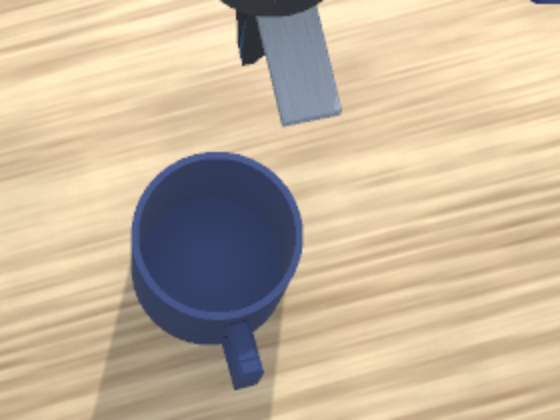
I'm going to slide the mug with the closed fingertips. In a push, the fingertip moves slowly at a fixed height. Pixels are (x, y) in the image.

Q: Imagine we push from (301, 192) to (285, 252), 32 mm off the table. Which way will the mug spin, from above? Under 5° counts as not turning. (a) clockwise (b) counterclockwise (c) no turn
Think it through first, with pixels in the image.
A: In the image, it goes mostly down.
The center of mass is at (215, 266).
The push's line passes right of the center of mass.
Pushing down, right of the center of mass, turns it clockwise.
Answer: a
